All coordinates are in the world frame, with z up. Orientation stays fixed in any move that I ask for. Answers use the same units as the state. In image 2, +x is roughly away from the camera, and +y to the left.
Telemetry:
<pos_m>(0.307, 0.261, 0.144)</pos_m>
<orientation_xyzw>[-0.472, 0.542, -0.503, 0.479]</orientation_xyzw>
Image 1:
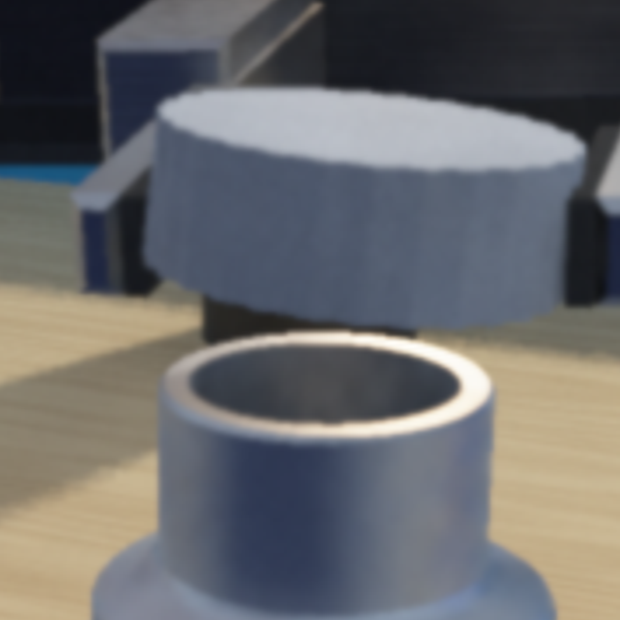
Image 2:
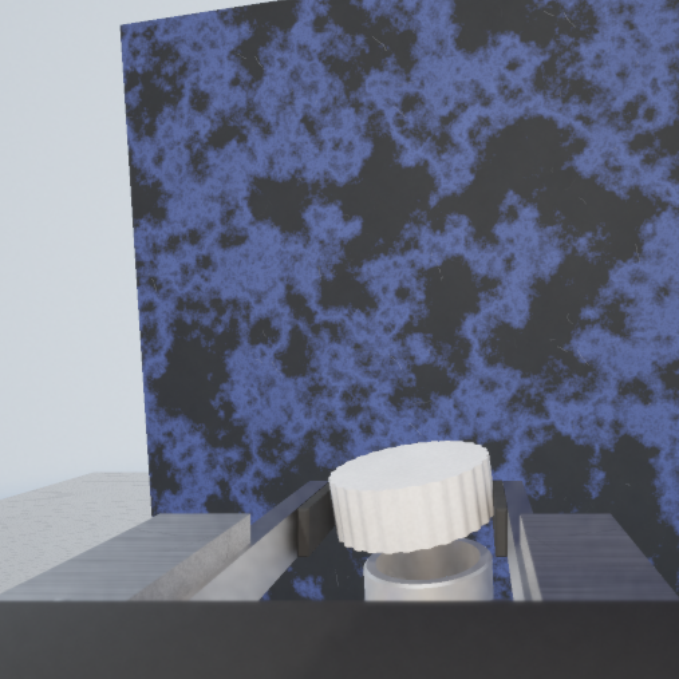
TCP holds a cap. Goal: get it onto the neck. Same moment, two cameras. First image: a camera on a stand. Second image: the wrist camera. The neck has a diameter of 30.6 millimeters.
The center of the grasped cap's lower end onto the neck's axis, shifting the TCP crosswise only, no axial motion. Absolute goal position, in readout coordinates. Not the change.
(0.308, 0.259, 0.144)

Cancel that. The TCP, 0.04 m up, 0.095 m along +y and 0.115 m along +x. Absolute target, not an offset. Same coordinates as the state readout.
(0.422, 0.356, 0.184)

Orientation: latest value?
[-0.472, 0.542, -0.503, 0.479]
